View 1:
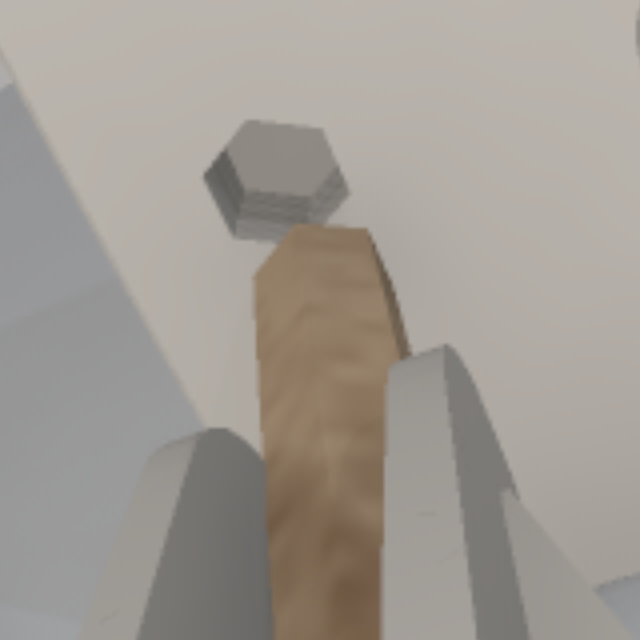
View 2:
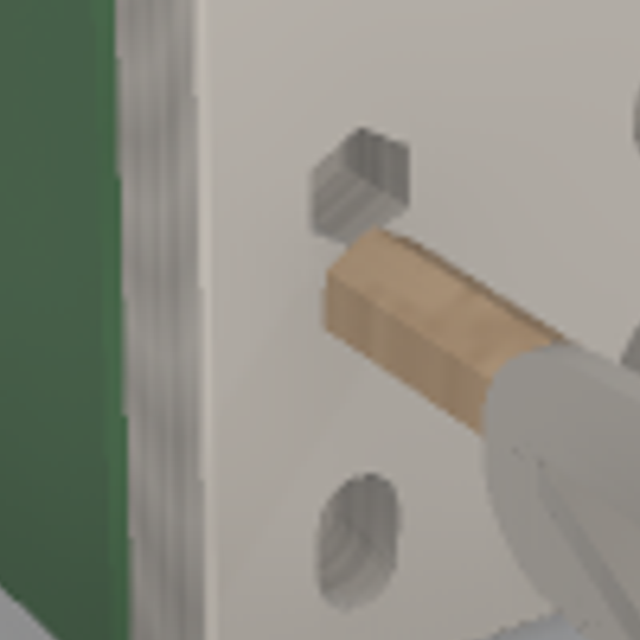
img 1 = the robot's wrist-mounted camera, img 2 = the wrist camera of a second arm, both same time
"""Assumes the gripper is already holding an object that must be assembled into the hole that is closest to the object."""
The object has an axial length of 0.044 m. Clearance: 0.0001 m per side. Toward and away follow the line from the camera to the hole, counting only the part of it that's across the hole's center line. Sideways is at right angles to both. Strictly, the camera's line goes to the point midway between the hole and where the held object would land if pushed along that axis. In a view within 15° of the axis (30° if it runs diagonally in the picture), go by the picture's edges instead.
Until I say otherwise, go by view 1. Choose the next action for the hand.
Tilt the object's tail end 6° left, pivoting on its tip. Shift the object 4.5 mm left and 7.5 mm toward the camera. Then guide it straight in.
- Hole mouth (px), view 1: (276, 184)
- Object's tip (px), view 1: (323, 281)
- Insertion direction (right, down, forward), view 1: [-0.06, -0.60, 0.80]
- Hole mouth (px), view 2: (359, 189)
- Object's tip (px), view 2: (370, 284)
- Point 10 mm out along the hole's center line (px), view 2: (424, 229)
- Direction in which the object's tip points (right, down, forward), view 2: [-0.65, -0.37, 0.67]
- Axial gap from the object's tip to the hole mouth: 1.1 mm
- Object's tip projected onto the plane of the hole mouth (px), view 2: (363, 279)
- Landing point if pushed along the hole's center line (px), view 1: (324, 275)
